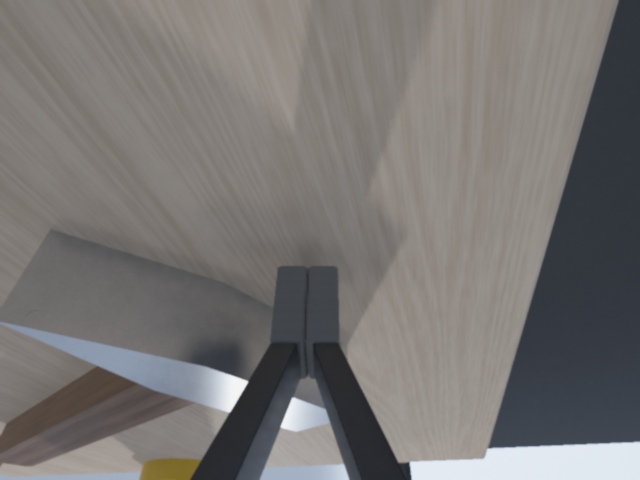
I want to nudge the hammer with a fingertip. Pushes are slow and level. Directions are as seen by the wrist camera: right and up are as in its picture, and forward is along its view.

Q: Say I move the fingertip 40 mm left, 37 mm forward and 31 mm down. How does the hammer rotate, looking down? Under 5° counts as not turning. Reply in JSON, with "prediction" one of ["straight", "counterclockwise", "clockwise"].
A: {"prediction": "straight"}
